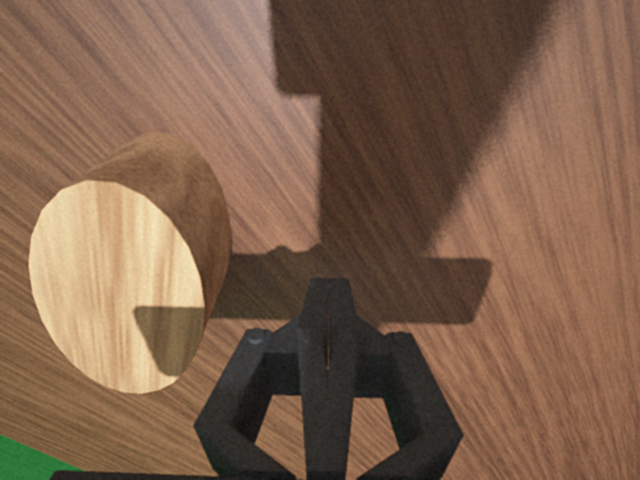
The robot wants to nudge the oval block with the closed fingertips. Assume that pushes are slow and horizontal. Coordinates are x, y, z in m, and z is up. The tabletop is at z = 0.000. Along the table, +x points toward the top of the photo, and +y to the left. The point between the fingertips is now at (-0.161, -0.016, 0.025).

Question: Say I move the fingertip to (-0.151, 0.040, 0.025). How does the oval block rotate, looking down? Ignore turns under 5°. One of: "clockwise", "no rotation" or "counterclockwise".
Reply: counterclockwise

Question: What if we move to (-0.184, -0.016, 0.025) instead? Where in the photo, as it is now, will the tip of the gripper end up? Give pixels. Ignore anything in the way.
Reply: (328, 341)

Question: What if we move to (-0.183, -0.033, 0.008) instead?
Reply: (369, 309)
